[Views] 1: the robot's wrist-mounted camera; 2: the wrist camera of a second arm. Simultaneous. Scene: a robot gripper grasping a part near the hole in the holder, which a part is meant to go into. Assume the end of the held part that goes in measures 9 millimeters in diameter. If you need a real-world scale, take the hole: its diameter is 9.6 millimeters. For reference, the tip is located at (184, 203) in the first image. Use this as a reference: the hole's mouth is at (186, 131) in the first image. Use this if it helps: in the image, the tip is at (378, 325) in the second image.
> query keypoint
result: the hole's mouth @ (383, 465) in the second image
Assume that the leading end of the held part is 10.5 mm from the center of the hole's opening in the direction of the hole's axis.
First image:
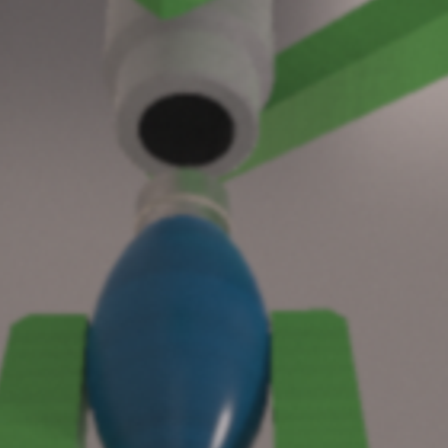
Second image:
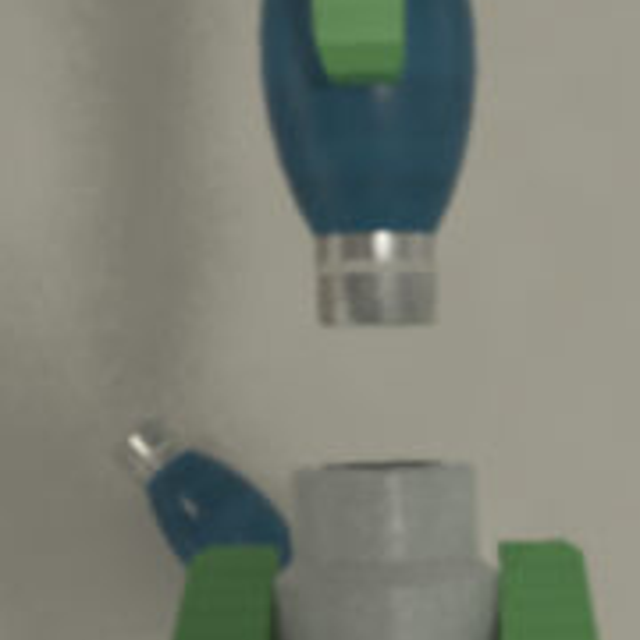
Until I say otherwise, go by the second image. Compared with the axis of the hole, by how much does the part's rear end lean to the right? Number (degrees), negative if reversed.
0
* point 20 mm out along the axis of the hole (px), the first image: (182, 274)
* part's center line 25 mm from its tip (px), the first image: (178, 404)
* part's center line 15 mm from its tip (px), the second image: (370, 120)
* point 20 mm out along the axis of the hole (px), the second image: (373, 196)
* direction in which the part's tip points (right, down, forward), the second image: [0.03, 0.99, 0.15]
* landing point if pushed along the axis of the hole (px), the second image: (383, 465)
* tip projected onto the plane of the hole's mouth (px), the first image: (186, 131)
